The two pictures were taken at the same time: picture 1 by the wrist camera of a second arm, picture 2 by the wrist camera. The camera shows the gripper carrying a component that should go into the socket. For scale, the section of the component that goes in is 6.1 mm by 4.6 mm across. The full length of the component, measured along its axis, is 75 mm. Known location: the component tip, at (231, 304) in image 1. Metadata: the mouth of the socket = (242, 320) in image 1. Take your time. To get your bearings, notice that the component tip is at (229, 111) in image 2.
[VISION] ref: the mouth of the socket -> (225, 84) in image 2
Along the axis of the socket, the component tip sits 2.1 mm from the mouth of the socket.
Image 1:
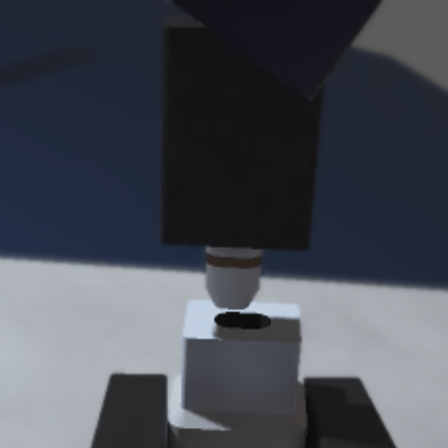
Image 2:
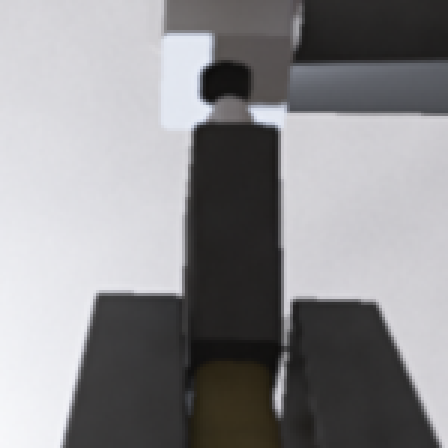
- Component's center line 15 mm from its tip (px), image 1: (238, 172)
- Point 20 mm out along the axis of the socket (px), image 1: (253, 143)
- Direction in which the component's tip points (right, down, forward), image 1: [0.00, 0.86, 0.51]
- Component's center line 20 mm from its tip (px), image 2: (230, 292)
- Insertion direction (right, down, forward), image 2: [0.04, -0.88, 0.47]
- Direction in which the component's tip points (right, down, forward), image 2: [0.04, -0.88, 0.47]
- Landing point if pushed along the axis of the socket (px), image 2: (229, 94)
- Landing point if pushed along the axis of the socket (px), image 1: (230, 321)
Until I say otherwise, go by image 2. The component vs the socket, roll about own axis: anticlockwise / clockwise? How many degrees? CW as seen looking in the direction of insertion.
2° clockwise
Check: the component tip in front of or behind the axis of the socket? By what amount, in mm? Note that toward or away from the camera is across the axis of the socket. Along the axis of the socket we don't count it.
1.4 mm behind
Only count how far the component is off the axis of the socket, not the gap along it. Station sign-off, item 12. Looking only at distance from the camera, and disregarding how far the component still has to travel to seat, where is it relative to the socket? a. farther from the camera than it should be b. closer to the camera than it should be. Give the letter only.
a
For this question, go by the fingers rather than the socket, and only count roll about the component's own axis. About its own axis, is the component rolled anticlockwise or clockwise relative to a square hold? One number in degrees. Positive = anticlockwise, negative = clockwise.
0
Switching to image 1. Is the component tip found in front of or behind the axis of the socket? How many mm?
0.5 mm in front
